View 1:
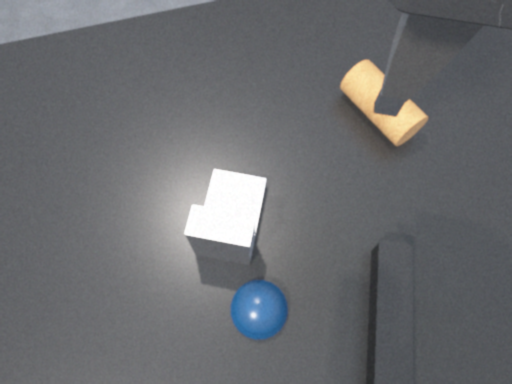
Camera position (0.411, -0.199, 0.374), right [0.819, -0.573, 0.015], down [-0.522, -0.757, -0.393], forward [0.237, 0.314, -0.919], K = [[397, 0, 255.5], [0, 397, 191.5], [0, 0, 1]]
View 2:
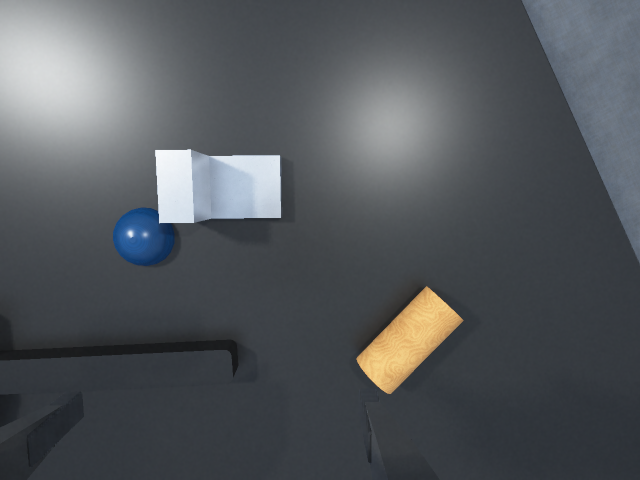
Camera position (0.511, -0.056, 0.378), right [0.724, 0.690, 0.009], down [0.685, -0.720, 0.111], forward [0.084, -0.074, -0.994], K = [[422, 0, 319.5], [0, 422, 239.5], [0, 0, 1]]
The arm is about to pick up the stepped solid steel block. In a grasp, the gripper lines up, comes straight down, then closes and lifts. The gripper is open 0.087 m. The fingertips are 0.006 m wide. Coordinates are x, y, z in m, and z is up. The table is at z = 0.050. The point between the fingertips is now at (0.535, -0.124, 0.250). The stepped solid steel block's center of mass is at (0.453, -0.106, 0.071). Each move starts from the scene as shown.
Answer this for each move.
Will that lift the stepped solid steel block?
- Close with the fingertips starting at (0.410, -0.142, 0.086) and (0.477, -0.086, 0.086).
Yes
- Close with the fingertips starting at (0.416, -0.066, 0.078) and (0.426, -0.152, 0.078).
No
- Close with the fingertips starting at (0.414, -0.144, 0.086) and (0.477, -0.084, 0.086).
Yes
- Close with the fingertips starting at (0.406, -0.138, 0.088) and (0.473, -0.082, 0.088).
Yes
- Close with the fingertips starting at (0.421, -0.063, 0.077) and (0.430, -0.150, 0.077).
No
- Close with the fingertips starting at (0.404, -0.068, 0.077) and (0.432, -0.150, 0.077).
No
